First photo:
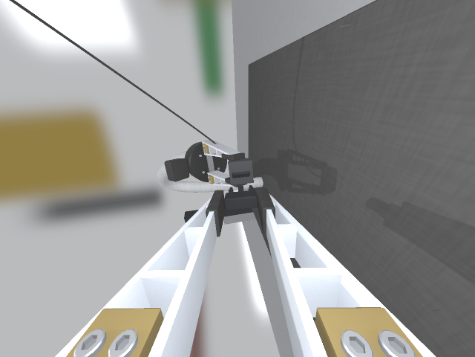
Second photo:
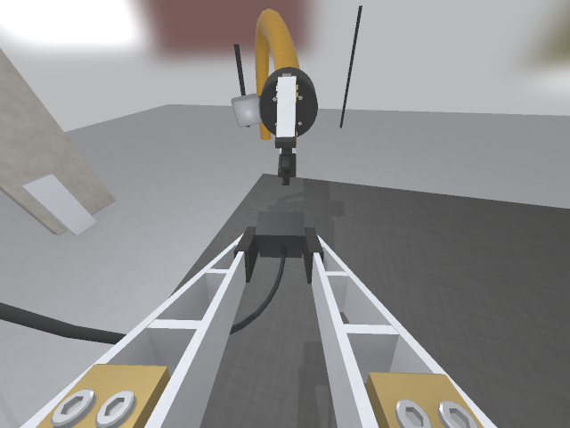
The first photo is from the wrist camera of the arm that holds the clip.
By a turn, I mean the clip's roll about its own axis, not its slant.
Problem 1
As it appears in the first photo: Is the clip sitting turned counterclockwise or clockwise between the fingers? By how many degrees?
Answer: 3 degrees counterclockwise
